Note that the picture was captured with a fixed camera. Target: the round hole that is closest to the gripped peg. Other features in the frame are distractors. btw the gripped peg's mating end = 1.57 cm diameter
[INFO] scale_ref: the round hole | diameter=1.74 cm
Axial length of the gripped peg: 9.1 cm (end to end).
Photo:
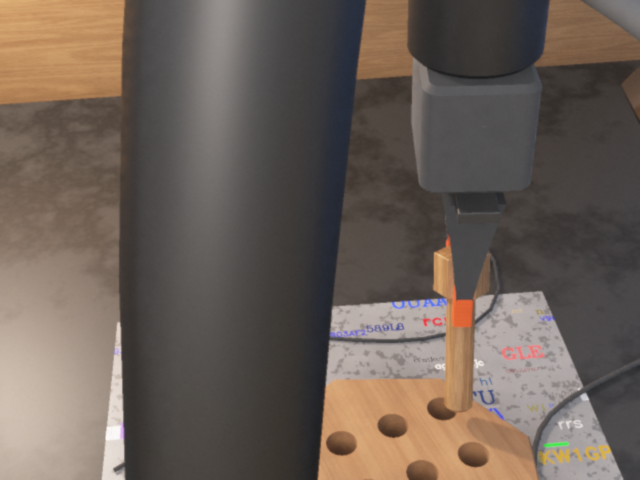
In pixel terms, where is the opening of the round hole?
(442, 408)
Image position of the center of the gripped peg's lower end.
(458, 407)
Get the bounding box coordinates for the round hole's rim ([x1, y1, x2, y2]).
[427, 397, 457, 420]
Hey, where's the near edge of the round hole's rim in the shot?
(440, 420)
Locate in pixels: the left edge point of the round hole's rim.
(427, 406)
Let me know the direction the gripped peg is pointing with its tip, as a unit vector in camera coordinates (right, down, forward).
[0.02, 0.96, 0.29]
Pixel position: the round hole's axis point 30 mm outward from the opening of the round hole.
(446, 372)
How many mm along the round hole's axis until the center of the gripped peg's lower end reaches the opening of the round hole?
8.8 mm
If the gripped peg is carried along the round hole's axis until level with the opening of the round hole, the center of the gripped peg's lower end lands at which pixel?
(457, 418)
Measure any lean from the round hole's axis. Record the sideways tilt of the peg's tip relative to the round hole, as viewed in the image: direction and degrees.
Right, 5°
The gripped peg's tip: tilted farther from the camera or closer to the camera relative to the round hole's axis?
closer
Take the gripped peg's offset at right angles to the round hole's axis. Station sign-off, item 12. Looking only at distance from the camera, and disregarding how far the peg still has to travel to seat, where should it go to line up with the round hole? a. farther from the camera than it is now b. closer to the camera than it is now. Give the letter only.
a
